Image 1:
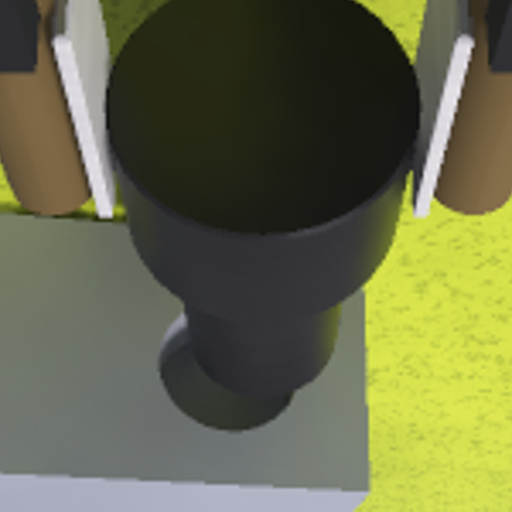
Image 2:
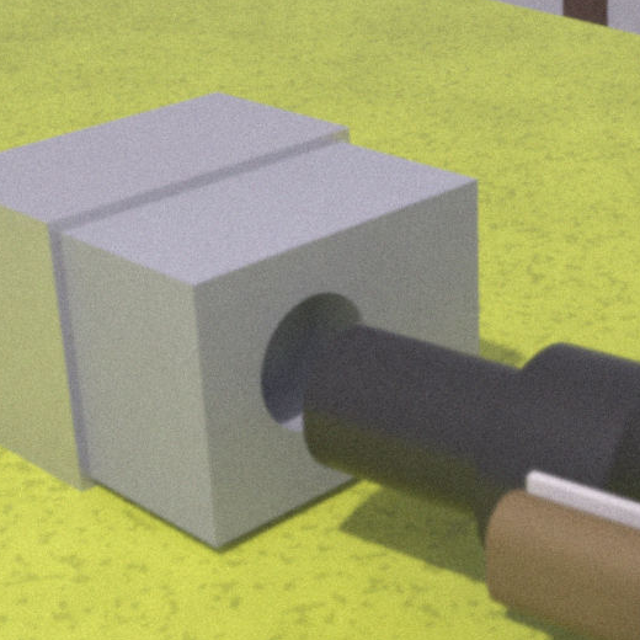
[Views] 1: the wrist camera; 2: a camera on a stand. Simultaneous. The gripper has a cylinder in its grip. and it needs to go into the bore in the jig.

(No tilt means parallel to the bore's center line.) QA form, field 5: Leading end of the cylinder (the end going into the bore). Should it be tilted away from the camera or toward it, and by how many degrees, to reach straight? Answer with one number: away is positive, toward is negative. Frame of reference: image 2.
8°
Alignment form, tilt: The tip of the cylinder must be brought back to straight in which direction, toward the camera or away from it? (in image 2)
The tip must be brought back 8° away from the camera.
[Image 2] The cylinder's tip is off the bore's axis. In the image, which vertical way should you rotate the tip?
Up
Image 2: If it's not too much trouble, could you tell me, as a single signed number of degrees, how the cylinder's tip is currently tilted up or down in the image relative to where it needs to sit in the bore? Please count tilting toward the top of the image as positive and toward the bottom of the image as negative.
-5°
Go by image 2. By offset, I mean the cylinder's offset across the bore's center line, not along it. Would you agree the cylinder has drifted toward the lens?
Yes
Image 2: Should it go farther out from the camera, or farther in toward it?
Farther out from the camera, 2.4 mm.
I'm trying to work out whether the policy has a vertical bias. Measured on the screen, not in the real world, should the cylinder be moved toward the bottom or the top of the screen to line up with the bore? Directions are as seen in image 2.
Top
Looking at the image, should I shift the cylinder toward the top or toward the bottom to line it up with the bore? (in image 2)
Shift it toward the top of the image.
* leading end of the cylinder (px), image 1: (262, 328)
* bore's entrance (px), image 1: (230, 364)
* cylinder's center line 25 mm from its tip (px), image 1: (262, 248)
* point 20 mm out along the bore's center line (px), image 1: (246, 312)
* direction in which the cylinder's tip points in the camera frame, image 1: [0.00, 0.30, 0.95]
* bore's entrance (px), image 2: (315, 362)
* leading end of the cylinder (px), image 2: (348, 396)
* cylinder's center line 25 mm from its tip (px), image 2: (473, 435)
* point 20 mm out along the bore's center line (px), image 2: (396, 396)
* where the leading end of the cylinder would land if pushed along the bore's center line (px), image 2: (299, 375)
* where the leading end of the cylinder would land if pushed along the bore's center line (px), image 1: (251, 359)
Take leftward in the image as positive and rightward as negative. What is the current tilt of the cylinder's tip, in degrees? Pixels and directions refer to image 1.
-9°
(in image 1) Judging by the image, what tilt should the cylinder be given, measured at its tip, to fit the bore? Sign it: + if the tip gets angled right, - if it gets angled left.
-9°
